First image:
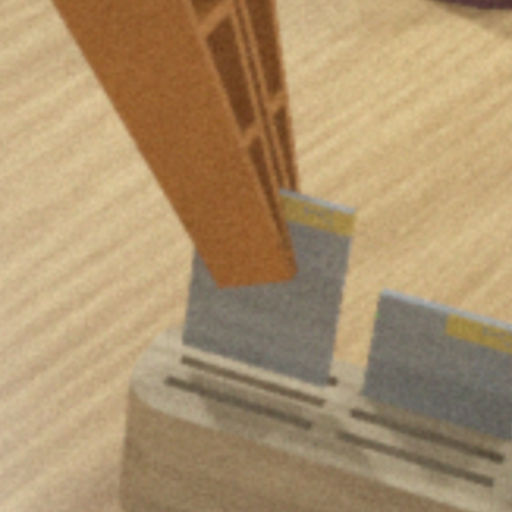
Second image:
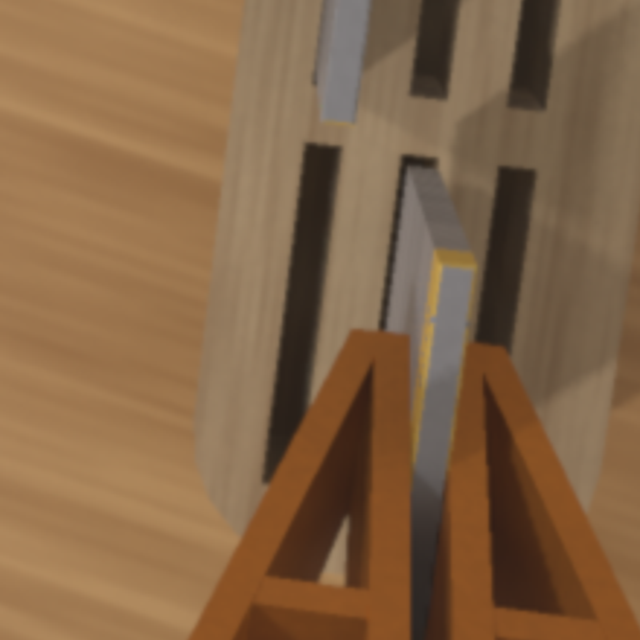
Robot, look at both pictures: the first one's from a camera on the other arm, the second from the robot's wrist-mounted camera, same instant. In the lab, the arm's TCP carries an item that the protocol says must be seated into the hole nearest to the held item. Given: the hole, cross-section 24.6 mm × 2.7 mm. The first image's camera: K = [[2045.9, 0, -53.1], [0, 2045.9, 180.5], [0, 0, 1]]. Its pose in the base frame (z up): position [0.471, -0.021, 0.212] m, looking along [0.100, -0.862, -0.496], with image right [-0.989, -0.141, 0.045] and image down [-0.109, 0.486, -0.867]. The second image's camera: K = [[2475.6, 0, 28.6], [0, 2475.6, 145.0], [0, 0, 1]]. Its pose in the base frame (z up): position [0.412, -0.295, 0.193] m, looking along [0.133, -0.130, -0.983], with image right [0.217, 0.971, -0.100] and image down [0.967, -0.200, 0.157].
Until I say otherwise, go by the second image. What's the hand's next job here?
It's lined up and straight, so push it straight in.
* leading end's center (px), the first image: (254, 363)
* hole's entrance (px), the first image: (251, 381)
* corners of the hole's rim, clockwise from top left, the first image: (183, 355), (327, 399), (322, 408), (177, 363)
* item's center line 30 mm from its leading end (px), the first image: (277, 202)
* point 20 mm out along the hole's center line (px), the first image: (266, 276)
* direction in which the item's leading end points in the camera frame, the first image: [-0.05, 0.87, 0.50]
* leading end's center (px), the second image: (400, 340)
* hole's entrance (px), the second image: (397, 329)
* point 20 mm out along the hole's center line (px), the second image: (412, 403)
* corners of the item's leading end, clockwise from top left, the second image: (407, 165), (438, 169), (392, 511), (362, 507)
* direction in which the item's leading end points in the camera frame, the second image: [0.10, -0.16, 0.98]
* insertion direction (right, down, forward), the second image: [0.10, -0.16, 0.98]
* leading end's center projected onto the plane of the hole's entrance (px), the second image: (397, 328)
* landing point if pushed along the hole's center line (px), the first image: (251, 381)
